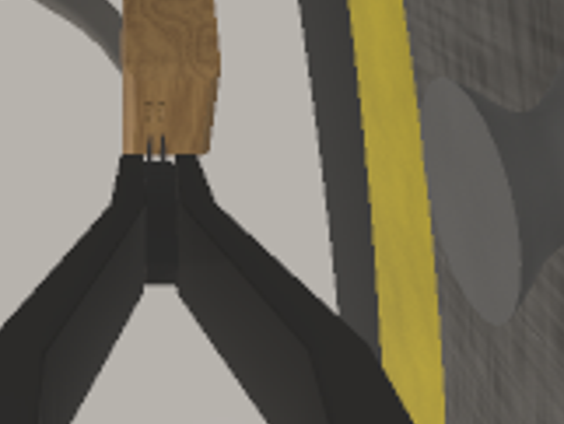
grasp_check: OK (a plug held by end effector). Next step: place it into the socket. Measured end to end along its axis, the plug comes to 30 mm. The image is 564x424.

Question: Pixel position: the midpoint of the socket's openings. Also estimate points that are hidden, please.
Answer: (154, 111)
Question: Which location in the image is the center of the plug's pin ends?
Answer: (156, 143)
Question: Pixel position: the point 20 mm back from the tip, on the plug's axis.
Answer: (159, 228)
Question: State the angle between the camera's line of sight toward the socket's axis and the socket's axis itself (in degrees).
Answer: 51
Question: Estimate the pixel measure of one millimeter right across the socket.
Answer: 4.8
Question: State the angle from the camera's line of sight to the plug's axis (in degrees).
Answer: 53
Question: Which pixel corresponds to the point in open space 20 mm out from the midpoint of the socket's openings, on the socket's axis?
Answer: (158, 192)
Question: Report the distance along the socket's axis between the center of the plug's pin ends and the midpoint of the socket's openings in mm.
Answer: 8.0 mm
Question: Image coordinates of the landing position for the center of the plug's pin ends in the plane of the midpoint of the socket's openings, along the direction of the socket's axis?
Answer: (154, 111)
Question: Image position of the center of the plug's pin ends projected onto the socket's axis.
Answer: (156, 143)
